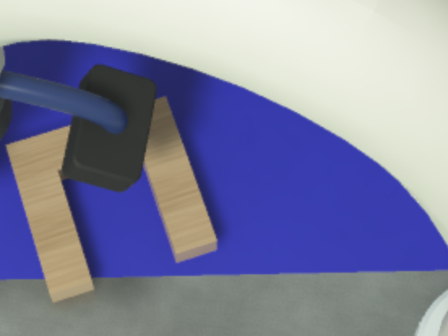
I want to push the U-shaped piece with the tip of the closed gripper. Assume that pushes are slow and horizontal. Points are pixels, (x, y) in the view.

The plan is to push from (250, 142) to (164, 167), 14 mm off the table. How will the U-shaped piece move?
It slides along with almost no turn.
